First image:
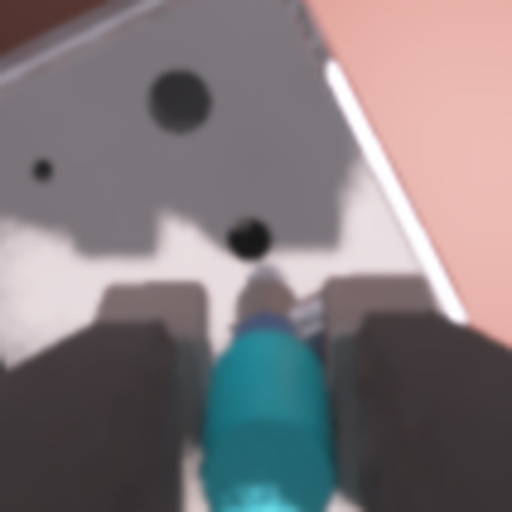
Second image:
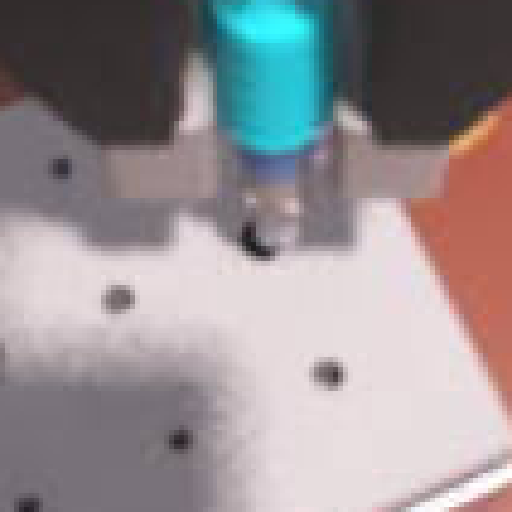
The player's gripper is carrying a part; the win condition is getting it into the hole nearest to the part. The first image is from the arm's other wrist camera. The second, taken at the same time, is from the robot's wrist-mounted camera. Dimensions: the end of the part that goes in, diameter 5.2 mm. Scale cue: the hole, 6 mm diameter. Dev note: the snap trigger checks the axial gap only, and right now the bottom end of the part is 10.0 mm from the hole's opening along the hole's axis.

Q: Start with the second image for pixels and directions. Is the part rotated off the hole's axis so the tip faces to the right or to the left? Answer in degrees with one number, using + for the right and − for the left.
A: 0
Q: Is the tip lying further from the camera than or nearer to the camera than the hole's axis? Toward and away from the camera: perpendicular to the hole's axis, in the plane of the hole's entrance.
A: nearer
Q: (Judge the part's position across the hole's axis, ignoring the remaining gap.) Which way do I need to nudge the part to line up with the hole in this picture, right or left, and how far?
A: Left, 1.9 mm
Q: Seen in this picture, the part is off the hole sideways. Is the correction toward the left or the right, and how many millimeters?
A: Toward the left, 1.9 mm
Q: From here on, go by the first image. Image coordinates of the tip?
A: (267, 284)
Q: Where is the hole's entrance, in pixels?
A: (249, 240)
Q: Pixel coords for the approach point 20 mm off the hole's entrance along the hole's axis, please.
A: (248, 286)
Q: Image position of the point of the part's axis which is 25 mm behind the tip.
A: (267, 355)
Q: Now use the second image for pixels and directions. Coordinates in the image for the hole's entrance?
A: (262, 239)
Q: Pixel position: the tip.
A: (277, 230)
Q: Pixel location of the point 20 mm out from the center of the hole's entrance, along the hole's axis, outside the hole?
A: (258, 176)
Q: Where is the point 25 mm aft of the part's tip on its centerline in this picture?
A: (275, 141)
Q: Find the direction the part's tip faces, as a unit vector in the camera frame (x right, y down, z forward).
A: [0.00, 0.31, 0.95]
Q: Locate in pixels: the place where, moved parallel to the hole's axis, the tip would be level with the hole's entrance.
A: (278, 259)
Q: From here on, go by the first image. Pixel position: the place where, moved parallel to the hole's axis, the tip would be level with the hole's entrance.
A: (267, 261)
